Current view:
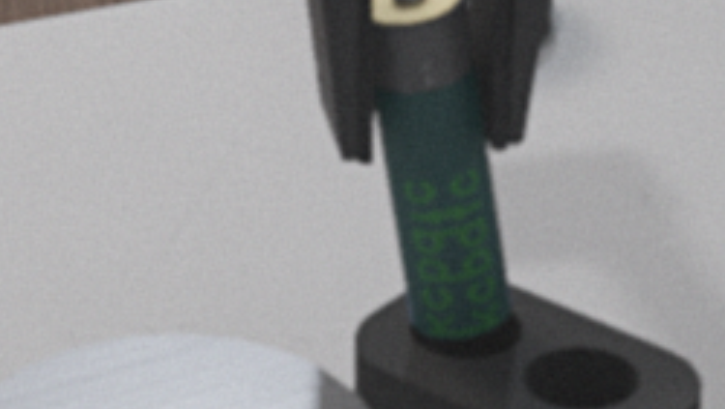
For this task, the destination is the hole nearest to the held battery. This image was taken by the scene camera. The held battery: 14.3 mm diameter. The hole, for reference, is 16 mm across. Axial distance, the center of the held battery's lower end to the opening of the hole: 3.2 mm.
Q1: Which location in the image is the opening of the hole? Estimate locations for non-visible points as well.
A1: [466, 328]
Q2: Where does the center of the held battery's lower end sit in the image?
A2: [461, 312]
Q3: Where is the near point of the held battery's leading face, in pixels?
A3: [460, 341]
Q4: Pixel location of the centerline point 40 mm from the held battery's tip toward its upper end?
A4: [421, 63]
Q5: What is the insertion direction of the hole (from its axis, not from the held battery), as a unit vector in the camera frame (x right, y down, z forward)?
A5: [0.03, 0.83, 0.56]
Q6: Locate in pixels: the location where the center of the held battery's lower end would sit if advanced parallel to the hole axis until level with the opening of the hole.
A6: [460, 332]
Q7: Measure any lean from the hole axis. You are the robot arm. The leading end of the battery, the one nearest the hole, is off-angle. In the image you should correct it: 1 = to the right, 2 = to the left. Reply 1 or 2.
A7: 2
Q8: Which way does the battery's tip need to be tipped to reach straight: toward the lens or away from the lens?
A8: Toward the lens, by 2.0°.
